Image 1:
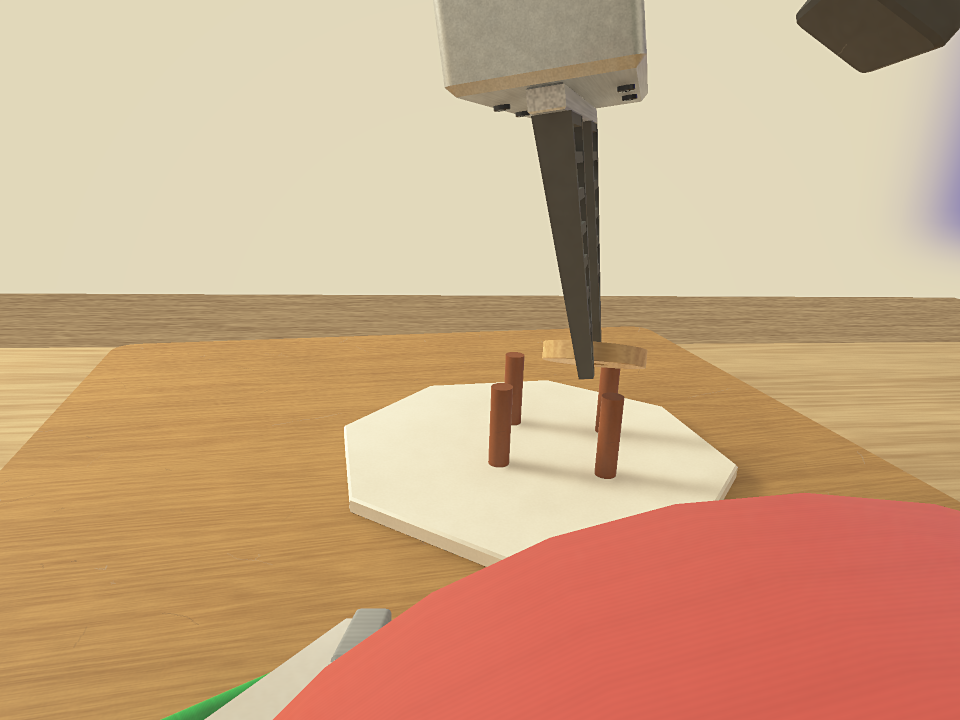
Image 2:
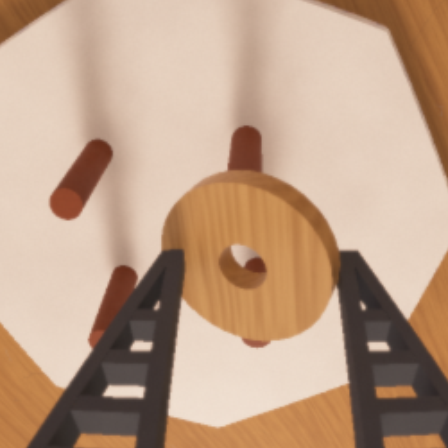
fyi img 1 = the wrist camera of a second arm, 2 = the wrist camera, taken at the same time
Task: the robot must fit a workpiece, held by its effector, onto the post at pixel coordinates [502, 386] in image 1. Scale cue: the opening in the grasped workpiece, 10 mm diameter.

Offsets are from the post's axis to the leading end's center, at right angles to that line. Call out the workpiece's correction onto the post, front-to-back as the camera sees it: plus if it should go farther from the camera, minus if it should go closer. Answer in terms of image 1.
+3.4 mm

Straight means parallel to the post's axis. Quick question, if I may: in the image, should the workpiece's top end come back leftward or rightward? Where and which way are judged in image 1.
It should come back 1.6° leftward.

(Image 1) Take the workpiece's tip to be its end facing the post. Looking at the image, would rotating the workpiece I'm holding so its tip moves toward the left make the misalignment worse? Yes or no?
Yes

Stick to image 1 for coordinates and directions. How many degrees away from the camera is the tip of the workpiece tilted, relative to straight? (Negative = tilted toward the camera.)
-20.9°

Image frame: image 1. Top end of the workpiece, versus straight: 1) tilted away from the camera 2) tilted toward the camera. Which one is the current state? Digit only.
1

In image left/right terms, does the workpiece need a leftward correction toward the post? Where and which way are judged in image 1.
Yes
